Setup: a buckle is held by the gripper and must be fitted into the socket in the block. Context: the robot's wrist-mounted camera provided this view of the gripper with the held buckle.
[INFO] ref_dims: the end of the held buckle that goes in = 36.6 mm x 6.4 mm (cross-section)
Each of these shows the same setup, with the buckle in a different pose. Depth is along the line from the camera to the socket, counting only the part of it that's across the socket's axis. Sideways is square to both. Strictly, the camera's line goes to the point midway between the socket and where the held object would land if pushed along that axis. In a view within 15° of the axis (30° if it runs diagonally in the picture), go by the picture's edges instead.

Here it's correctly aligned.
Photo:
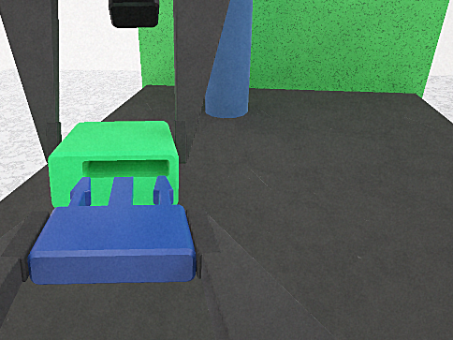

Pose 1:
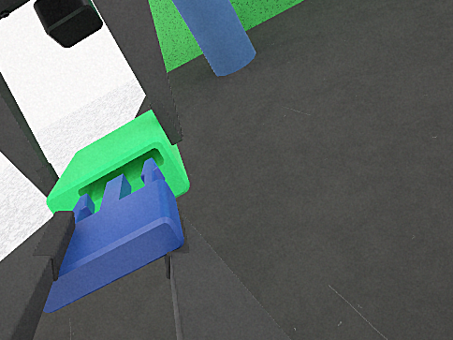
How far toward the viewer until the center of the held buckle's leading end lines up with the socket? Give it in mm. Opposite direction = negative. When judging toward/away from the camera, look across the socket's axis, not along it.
0
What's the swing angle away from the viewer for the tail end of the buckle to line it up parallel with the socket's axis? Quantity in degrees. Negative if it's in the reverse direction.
0
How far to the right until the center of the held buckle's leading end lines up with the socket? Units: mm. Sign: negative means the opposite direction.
0
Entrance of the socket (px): (120, 176)
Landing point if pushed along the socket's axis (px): (120, 176)

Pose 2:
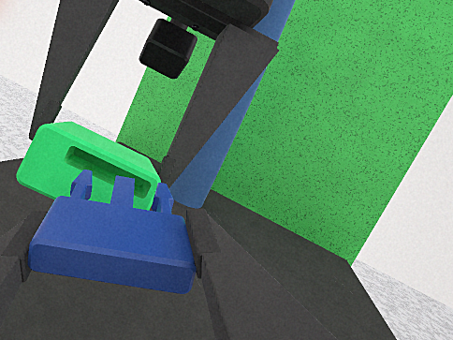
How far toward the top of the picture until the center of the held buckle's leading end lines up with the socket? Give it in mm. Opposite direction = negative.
3
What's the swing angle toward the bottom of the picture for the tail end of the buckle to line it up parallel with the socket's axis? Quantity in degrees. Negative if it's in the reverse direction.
-12
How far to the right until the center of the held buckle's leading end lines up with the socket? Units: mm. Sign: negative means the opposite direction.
-7
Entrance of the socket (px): (108, 172)
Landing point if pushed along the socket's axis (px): (124, 178)

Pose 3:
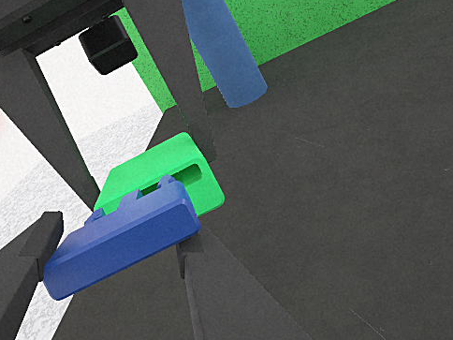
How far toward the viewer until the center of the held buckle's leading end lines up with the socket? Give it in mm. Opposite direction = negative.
-3
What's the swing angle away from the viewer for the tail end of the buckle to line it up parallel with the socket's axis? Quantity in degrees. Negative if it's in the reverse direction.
7
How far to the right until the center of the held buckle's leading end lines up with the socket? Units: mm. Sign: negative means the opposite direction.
12
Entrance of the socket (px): (163, 188)
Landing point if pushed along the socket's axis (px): (136, 182)

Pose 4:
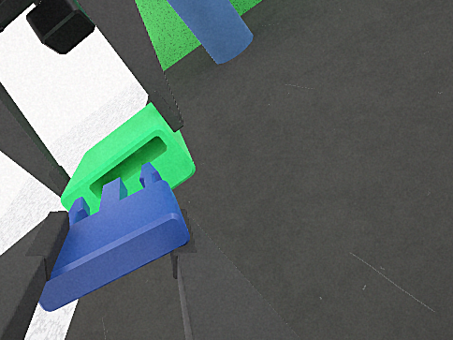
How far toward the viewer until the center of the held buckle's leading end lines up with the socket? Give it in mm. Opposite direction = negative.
4
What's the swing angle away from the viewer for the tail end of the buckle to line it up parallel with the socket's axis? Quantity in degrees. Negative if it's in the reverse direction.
3
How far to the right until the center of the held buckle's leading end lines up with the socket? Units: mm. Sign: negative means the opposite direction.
4
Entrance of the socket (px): (127, 168)
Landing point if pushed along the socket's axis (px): (118, 174)

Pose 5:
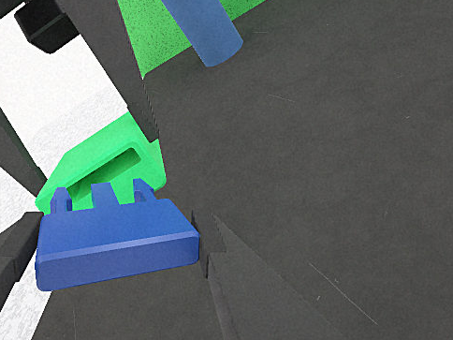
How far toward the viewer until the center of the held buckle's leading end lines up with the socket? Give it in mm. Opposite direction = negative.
-3
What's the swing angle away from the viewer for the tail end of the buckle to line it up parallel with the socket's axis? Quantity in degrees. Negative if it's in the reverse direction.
9
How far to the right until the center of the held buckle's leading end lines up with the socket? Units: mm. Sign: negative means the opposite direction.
-1
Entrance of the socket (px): (101, 175)
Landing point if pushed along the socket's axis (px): (105, 171)

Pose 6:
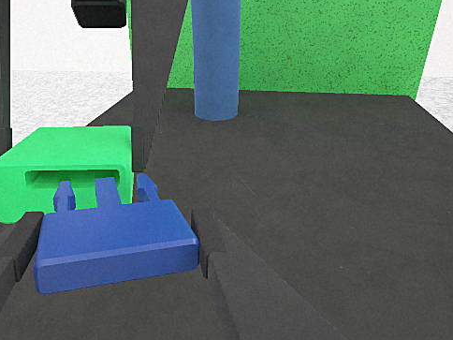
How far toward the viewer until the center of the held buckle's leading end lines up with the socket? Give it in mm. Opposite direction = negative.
-6
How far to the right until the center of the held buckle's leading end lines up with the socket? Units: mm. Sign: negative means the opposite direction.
-12
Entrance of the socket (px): (72, 179)
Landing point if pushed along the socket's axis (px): (106, 178)

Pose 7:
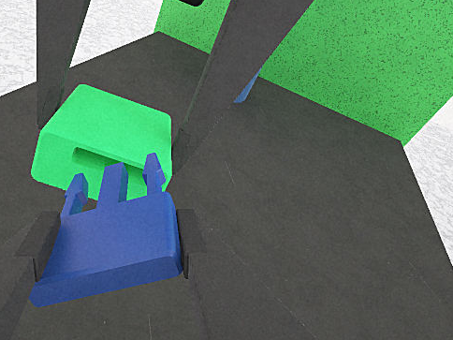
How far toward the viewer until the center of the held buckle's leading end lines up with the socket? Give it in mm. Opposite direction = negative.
-6
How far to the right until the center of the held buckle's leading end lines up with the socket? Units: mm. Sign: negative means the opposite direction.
0
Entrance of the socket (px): (116, 168)
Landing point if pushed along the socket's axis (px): (120, 157)
